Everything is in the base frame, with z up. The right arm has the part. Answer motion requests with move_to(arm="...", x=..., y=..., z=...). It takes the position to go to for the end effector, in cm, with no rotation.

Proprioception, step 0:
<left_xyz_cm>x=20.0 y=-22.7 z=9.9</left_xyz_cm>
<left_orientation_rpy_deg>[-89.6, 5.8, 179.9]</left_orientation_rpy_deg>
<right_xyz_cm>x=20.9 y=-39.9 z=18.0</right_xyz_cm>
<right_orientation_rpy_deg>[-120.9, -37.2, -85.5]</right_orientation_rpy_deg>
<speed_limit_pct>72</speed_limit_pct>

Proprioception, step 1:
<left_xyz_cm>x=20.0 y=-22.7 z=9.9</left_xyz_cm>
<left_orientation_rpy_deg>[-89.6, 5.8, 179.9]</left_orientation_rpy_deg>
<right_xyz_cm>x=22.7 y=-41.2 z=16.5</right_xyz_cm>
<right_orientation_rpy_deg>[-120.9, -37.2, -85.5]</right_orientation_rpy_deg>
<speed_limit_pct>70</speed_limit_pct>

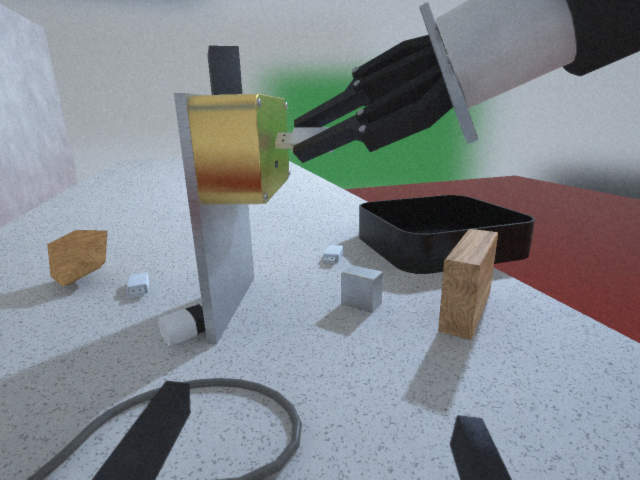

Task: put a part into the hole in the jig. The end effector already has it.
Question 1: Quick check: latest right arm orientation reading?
[-120.9, -37.2, -85.5]
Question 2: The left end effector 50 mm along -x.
move_to(arm="left", x=15.0, y=-22.7, z=9.9)
